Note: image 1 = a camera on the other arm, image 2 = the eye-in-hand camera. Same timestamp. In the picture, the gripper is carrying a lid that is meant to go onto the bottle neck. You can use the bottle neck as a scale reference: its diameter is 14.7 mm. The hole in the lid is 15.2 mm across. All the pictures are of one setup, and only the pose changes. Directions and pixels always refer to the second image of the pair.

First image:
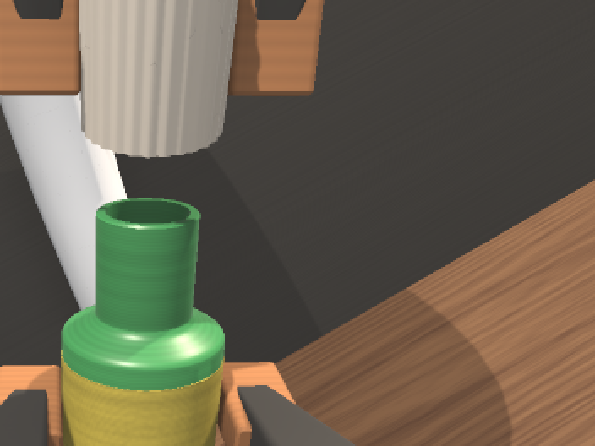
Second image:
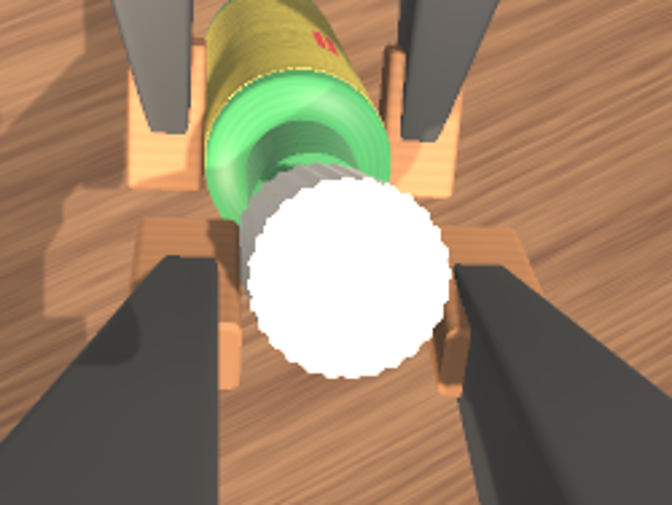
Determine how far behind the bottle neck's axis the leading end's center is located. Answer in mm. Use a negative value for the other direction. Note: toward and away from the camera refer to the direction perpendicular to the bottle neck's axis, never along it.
0.0
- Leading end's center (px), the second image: (319, 247)
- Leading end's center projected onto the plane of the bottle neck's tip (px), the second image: (310, 212)
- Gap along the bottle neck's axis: 11.6 mm

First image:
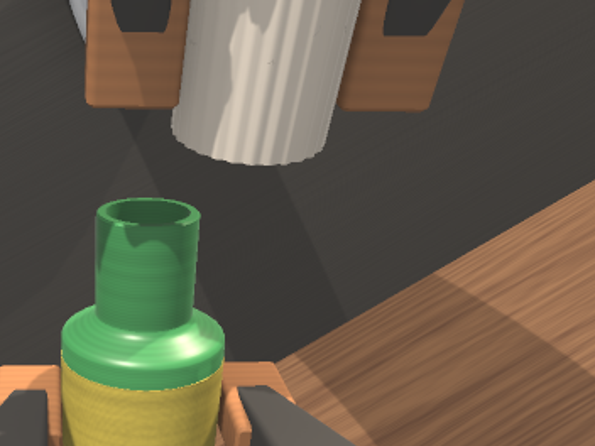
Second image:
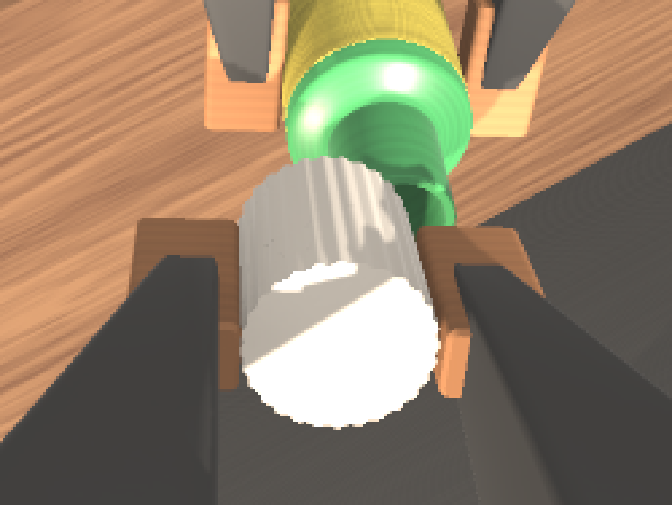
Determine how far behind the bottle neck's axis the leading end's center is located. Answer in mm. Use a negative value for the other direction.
-10.7
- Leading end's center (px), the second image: (322, 233)
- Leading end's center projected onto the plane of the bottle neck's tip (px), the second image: (314, 166)
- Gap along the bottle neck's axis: 12.1 mm
